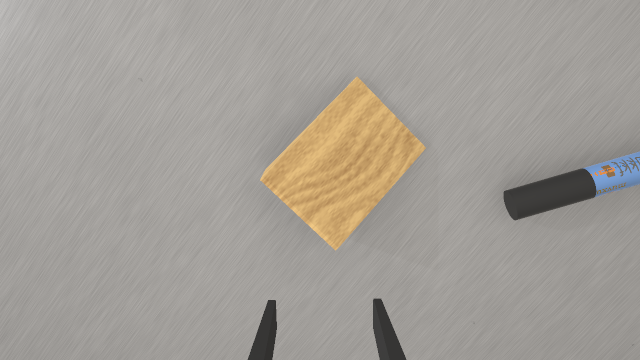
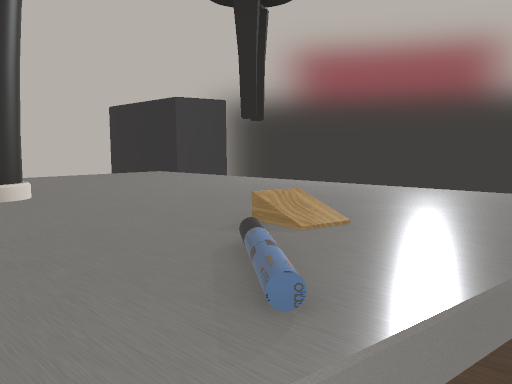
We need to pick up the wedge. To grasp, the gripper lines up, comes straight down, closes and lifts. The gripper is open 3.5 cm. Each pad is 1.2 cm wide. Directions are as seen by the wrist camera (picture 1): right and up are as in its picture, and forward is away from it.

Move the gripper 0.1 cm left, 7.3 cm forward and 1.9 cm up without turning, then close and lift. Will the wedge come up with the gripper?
No.

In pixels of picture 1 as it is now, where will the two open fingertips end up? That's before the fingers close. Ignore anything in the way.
(287, 235) and (355, 234)

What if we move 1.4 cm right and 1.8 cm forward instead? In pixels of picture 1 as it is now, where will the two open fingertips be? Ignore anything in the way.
(316, 300) and (403, 298)

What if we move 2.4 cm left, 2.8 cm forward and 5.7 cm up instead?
(226, 160) and (308, 159)
